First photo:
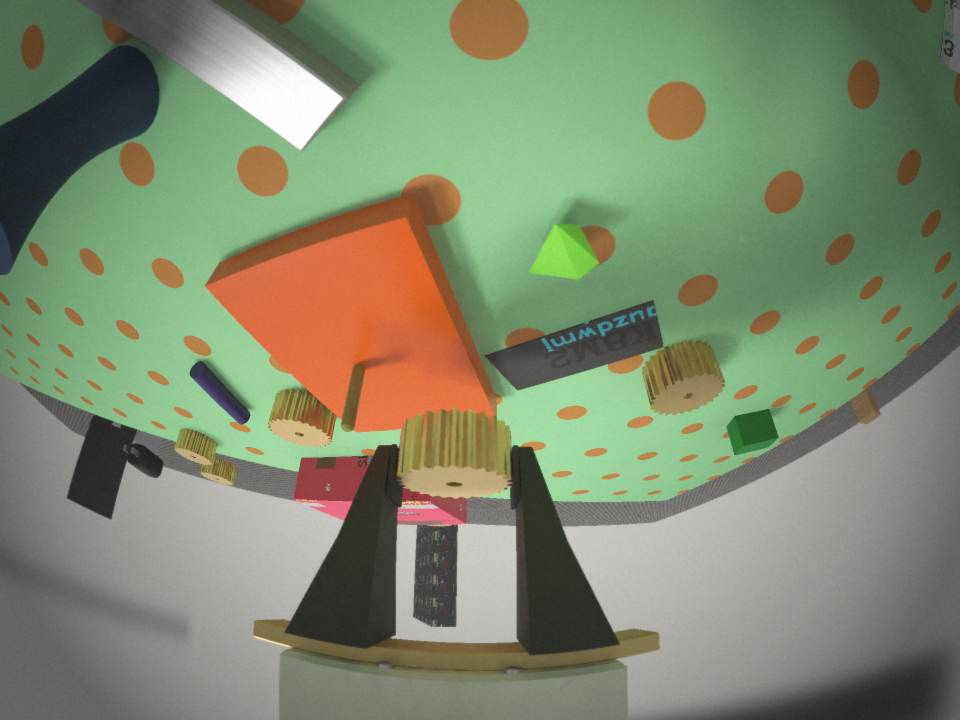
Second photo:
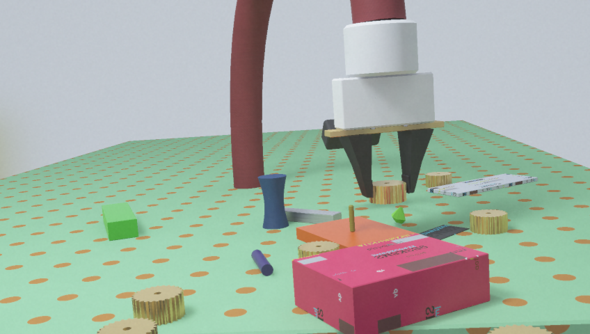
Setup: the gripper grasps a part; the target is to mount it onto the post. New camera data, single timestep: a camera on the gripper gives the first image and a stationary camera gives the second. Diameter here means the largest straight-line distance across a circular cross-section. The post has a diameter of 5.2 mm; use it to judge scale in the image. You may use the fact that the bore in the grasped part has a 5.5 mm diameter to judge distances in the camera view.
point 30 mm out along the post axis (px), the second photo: (349, 175)
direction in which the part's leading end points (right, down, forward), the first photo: [0.00, -0.82, 0.58]
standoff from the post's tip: 0.1 mm
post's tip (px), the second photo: (351, 205)
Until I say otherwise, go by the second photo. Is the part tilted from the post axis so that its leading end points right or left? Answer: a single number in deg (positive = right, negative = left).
0
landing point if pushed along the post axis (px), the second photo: (387, 200)
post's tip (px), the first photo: (346, 430)
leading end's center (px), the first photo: (455, 433)
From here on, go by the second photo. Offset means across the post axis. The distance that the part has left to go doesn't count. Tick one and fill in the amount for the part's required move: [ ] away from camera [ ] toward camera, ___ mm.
Toward camera, 13.1 mm
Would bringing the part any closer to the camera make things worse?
No
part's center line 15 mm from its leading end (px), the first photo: (454, 475)
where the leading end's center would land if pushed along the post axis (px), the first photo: (455, 433)
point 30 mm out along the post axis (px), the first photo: (334, 511)
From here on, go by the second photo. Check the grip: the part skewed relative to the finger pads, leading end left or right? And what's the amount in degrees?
0°
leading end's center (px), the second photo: (387, 200)
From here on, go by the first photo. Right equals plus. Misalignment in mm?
38.3 mm
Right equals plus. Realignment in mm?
-38.3 mm
